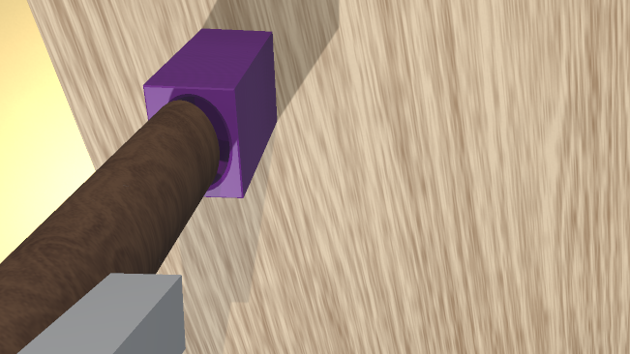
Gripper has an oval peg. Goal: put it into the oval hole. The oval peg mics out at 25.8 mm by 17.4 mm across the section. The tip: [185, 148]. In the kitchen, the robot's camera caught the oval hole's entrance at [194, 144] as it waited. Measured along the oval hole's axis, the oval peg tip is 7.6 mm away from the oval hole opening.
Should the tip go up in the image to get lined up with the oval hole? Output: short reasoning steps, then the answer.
Tip at [185, 148], oval hole at [194, 144]
Gap along the axis ≈ 7.6 mm
Pushed straight in, it lands at [192, 137]
Its miss has a component of 6.8 px up in the image
Scale that way ≈ 3.53 px/mm
Offset = 6.8 / 3.53 = 1.9 mm
Answer: No
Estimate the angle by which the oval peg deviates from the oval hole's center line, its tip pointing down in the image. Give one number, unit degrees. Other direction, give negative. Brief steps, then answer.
Tip at [185, 148]
50 mm back along its center line: [116, 235]
If it were straight, that would be at [117, 246]
The difference has a component of 10.6 px up in the image
At about 4.55 px/mm, that's 10.6 / 4.55 = 2.3 mm
Its tail end leans asin(2.3 / 50) = 3° that way, so its tip points down in the image
Answer: +3
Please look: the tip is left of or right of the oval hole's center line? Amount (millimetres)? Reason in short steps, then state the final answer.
Tip at [185, 148], oval hole at [194, 144]
Gap along the axis ≈ 7.6 mm
Pushed straight in, it lands at [192, 137]
Its miss has a component of 1.0 px left
Scale that way ≈ 3.76 px/mm
Offset = 1.0 / 3.76 = 0.3 mm
Answer: Left, 0.3 mm
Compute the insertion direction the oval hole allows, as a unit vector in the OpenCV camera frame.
[-0.03, -0.48, 0.88]
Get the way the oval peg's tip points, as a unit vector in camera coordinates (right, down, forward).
[-0.04, -0.44, 0.90]
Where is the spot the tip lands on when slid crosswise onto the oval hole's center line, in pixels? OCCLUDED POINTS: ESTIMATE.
[187, 155]
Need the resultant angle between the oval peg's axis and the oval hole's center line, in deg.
3°
